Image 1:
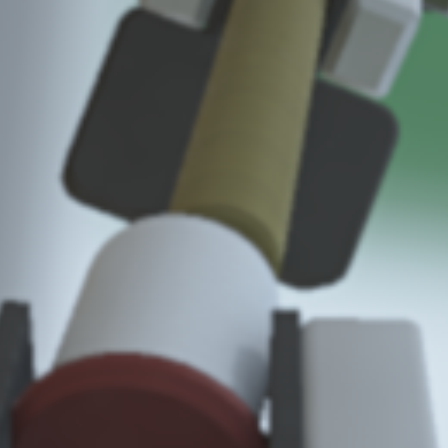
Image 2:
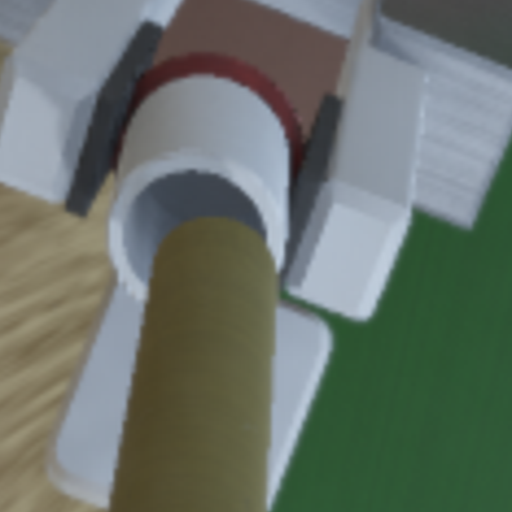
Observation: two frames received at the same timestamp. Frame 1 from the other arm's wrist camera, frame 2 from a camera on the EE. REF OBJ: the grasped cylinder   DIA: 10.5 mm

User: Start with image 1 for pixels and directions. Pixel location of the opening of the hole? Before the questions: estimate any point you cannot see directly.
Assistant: x=182, y=300
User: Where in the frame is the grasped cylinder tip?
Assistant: x=218, y=262
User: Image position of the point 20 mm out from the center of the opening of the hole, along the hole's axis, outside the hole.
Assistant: x=213, y=185
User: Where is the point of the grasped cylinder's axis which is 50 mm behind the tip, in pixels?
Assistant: x=271, y=38
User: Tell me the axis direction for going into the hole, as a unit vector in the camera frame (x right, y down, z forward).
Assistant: [-0.09, 0.56, -0.82]
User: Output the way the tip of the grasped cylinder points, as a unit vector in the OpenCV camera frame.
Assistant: [-0.09, 0.56, -0.82]
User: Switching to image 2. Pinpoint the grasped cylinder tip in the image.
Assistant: x=215, y=273
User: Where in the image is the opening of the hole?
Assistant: x=194, y=240
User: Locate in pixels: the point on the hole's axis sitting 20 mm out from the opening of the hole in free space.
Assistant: x=181, y=337
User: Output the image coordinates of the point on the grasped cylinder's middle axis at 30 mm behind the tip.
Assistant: x=196, y=440
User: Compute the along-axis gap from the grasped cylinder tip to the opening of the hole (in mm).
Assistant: 8 mm
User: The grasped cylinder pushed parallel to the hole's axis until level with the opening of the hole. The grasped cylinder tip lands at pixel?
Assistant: x=219, y=237
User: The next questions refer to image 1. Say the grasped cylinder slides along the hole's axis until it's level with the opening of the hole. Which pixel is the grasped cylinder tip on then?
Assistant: x=206, y=312
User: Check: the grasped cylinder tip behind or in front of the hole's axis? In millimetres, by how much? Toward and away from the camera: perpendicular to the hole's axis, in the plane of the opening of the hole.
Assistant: behind, 1 mm
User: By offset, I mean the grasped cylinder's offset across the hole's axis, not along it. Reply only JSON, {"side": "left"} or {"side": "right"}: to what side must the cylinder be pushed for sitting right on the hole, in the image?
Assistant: {"side": "left"}
